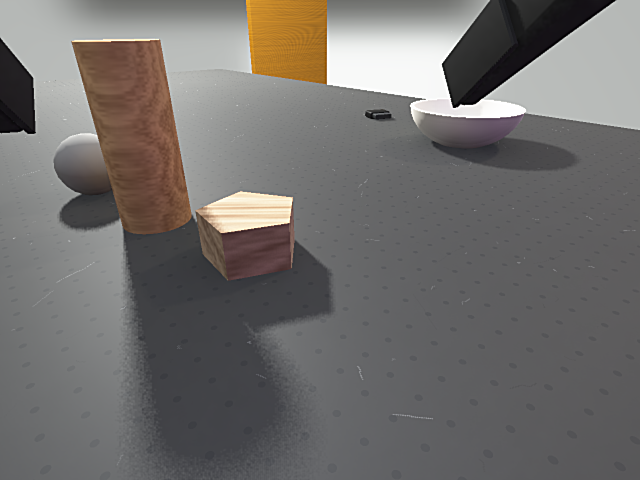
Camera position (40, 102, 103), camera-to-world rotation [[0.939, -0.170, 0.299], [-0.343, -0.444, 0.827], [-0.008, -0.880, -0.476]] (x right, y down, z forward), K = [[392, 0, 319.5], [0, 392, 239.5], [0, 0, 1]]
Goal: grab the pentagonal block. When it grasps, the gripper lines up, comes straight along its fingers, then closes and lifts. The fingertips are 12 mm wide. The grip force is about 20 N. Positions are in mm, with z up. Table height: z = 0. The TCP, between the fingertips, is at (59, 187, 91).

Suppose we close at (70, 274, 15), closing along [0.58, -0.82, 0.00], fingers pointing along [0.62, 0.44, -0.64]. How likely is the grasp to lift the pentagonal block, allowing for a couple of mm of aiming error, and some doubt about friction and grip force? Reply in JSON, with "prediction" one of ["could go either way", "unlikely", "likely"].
{"prediction": "likely"}
